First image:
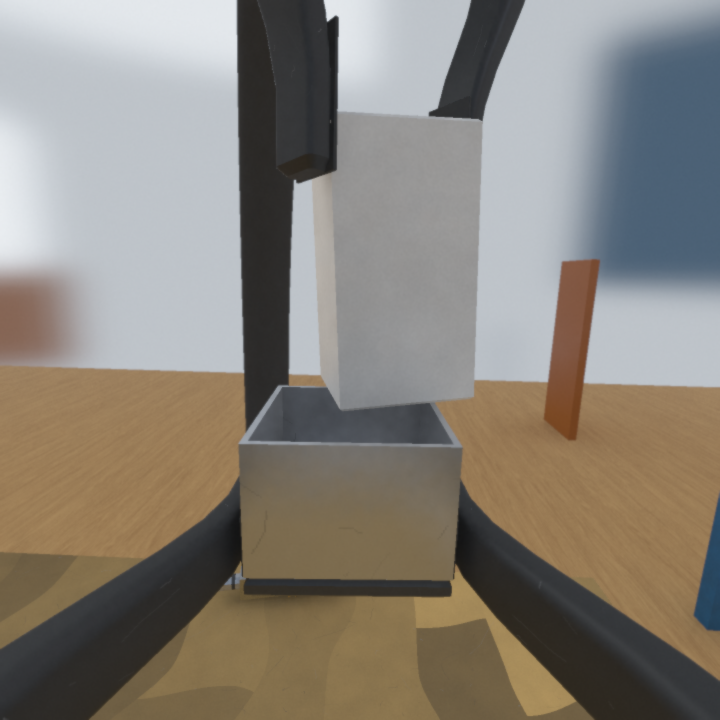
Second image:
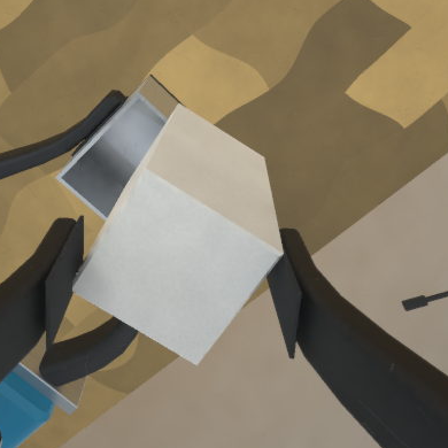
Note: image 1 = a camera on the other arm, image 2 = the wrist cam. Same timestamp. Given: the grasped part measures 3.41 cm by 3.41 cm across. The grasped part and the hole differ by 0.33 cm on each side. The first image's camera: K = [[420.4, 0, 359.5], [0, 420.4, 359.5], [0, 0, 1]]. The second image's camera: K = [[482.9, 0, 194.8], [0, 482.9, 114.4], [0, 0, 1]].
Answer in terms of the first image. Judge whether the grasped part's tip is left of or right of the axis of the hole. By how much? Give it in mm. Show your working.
Tip at [389, 387], hole at [351, 410]
Gap along the axis ≈ 1.7 mm
Pushed straight in, it lands at [388, 393]
Its miss has a component of 36.3 px right
Scale that way ≈ 3.79 px/mm
Offset = 36.3 / 3.79 = 9.6 mm
So: right, 9.6 mm

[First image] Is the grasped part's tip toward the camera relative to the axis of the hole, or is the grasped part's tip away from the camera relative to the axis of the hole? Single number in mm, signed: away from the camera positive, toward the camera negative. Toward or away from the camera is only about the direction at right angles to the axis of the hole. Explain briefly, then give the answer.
The first image: tip at [389, 387], hole at [351, 410]
The second image: tip at [194, 169], hole at [142, 177]
Let g be the gap along the axis, d the offset away from the first image's camera, and s the offset to the right in the first image
s ≈ 9.6 mm
In the first image it looks 6.5 mm out along the axis: 0.95 g + 0.31 d - 0.02 s = 6.5
In the second image it looks -8.5 mm out along the axis: 0.41 g - 0.81 d + 0.42 s = -8.5
Solving: g = 1.7 mm, d = 16.3 mm
So: +16.3

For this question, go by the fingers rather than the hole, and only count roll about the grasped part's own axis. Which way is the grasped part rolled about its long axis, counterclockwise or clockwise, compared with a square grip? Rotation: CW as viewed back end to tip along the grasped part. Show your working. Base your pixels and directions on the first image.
Across its tip, its midline runs from [331, 392] to [443, 382]
Square in the fingers, that would run from [344, 400] to [426, 376]
So it's rolled about 29° clockwise
So: clockwise

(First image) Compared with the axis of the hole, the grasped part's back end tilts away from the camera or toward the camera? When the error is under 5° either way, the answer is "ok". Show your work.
If it were straight, the grasped part would be seen about 75° from end-on
It's seen about 74° from end-on
Its back end leans 75 - 74 = 1° toward the camera, so its tip points away from the camera
So: ok

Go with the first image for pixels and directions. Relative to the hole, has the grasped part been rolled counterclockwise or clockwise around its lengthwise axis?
counterclockwise

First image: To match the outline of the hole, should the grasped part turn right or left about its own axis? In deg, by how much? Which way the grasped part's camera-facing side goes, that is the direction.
left, 12°

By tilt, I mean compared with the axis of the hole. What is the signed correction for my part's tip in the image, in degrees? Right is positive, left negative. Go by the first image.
-3°

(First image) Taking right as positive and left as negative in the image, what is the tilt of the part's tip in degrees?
3°
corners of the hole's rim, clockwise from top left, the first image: [282, 386], [421, 389], [453, 444], [247, 441]
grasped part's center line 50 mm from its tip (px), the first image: [387, 200]
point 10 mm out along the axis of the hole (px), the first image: [352, 370]
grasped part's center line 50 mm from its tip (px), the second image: [179, 240]
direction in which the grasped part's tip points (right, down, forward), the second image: [0.07, -0.24, 0.97]
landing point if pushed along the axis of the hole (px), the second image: [194, 167]

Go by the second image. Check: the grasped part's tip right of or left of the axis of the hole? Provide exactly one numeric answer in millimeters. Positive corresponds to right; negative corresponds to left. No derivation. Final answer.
+17.1

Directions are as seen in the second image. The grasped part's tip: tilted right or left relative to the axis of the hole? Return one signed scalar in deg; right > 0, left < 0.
+3

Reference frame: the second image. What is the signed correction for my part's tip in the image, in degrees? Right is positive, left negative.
-3°
